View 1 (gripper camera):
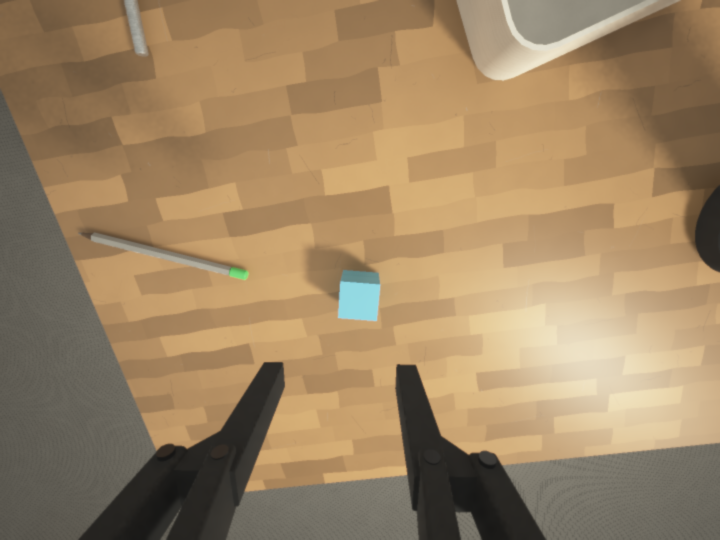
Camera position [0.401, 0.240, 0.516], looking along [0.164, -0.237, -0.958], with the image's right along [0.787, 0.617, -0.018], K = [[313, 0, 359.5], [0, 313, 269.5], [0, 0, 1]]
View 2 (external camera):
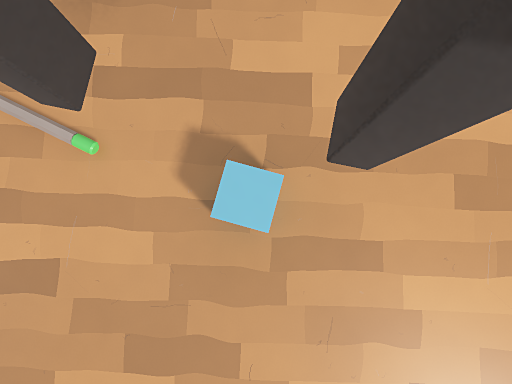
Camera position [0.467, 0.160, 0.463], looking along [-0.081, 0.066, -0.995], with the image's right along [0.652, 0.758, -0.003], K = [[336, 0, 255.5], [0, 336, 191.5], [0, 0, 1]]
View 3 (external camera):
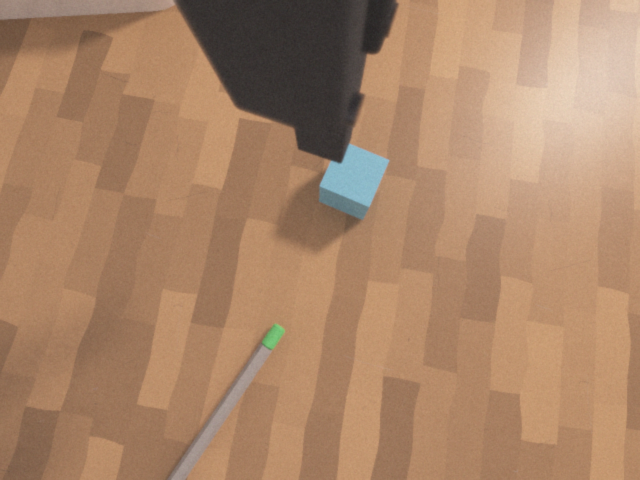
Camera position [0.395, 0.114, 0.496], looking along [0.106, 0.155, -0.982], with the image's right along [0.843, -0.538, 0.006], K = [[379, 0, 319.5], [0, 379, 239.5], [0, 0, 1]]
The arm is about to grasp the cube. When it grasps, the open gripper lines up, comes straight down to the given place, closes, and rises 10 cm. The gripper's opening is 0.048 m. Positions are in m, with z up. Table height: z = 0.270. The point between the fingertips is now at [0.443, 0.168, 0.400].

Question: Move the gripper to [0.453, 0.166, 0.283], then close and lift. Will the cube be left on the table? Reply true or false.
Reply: false

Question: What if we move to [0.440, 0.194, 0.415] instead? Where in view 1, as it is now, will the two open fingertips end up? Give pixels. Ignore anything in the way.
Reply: [306, 348] and [439, 350]

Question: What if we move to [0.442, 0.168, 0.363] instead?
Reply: [299, 332] and [387, 333]

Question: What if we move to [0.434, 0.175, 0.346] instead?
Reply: [300, 302] and [382, 303]

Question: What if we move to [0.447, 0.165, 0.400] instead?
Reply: [287, 384] and [397, 386]
